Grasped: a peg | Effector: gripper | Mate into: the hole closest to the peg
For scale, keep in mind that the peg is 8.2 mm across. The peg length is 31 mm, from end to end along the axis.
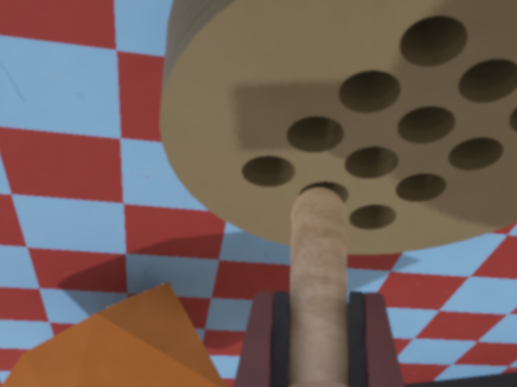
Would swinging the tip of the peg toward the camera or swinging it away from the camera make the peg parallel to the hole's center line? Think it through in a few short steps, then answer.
If it were straight, the peg would be seen about 56° from end-on
It's seen about 58° from end-on
Its back end leans 58 - 56 = 2° away from the camera, so its tip points toward the camera
Answer: away
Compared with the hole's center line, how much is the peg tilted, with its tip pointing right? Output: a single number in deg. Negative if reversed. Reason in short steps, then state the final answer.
Tip at (318, 192)
20 mm back along its center line: (318, 313)
If it were straight, that would be at (324, 311)
The difference has a component of 6.3 px left
At about 7.13 px/mm, that's 6.3 / 7.13 = 0.9 mm
Its back end leans asin(0.9 / 20) = 3° that way, so its tip points right
Answer: 3
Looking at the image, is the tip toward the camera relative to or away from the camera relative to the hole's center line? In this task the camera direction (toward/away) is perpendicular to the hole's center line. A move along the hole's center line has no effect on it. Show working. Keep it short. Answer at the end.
Tip at (318, 192), hole at (315, 135)
Gap along the axis ≈ 8.1 mm
Pushed straight in, it lands at (316, 149)
Its miss has a component of 14.4 px away from the camera
Scale that way ≈ 4.0 px/mm
Offset = 14.4 / 4.0 = 3.6 mm
Answer: away
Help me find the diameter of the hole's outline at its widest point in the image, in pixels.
58 px
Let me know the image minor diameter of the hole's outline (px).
36 px
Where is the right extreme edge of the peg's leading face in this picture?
(330, 191)
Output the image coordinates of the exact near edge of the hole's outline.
(314, 116)
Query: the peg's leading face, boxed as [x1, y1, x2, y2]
[306, 185, 330, 198]
